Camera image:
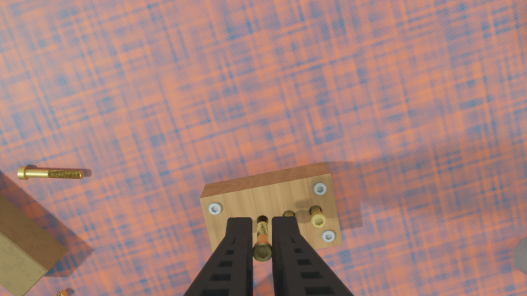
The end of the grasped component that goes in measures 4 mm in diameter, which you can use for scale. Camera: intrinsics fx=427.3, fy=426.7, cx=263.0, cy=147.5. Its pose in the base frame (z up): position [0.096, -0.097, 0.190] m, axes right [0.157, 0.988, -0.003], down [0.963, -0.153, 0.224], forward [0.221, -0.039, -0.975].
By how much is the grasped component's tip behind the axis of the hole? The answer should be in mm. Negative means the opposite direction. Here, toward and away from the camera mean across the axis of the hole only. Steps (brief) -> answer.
Tip at [262, 226], hole at [262, 221]
Gap along the axis ≈ 22.4 mm
Pushed straight in, it lands at [262, 205]
Its miss has a component of 16.5 px toward the viewer
Scale that way ≈ 2.2 px/mm
Offset = 16.5 / 2.2 = 7.5 mm
=> -7.5
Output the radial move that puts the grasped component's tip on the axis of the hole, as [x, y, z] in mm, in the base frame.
[7.4, -1.2, 0.0]
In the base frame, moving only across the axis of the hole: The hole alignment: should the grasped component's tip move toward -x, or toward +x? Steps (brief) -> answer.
Move to the right ≈ 0.1 mm, along [0.17, 0.99, 0.00]
Move away from the viewer ≈ 7.5 mm, along [0.99, -0.17, 0.00]
x: 0.1 × 0.17 + 7.5 × 0.99 = 7.4 mm
=> +x
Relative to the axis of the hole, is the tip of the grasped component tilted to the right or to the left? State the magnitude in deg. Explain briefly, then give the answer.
Tip at [262, 226]
20 mm back along its center line: [262, 244]
If it were straight, that would be at [262, 251]
The difference has a component of 0.4 px to the right
At about 3.06 px/mm, that's 0.4 / 3.06 = 0.1 mm
Its back end leans asin(0.1 / 20) = 0° that way
=> 0 deg
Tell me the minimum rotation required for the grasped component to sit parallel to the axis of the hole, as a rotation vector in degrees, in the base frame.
[1, 7, 0]
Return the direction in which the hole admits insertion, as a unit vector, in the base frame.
[0.00, 0.00, -1.00]
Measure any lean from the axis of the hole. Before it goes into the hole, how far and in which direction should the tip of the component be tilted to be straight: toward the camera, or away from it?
7° toward the camera
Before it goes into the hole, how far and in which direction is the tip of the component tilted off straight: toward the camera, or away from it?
7° away from the camera
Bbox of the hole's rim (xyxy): [256, 216, 268, 227]
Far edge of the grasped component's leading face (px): [262, 231]
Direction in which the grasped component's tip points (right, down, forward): [0.00, -0.11, 0.99]
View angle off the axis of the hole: 23 deg
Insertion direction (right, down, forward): [0.00, -0.22, 0.97]
